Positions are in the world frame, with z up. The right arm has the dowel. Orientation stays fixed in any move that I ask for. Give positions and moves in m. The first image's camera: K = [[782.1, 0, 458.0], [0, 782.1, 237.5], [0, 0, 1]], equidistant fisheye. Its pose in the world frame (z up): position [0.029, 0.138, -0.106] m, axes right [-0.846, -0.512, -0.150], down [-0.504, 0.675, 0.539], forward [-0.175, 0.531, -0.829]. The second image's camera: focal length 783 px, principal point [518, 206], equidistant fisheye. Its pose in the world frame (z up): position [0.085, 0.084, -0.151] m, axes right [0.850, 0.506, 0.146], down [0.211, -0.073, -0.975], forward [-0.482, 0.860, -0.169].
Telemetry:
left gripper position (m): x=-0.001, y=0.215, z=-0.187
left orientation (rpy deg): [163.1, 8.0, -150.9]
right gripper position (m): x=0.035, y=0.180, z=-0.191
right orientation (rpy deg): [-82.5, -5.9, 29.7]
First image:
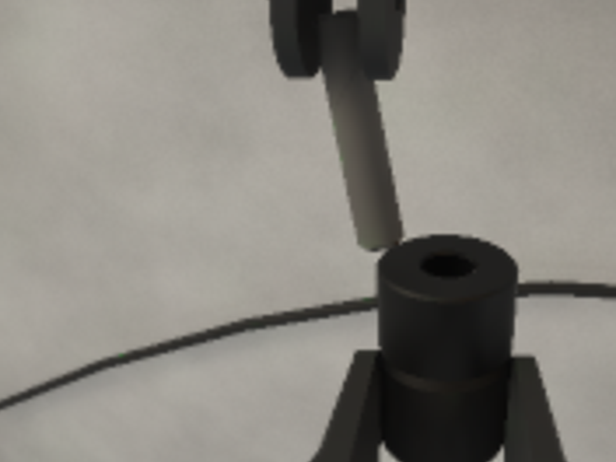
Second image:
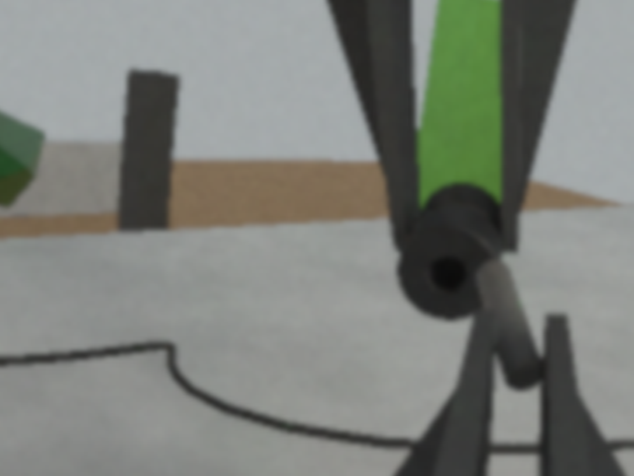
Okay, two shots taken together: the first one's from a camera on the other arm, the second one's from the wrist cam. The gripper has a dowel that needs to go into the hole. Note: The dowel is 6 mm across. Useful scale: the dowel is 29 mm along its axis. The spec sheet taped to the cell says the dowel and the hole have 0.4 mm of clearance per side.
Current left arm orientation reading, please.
[163.1, 8.0, -150.9]
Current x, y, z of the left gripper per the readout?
x=-0.001, y=0.215, z=-0.187
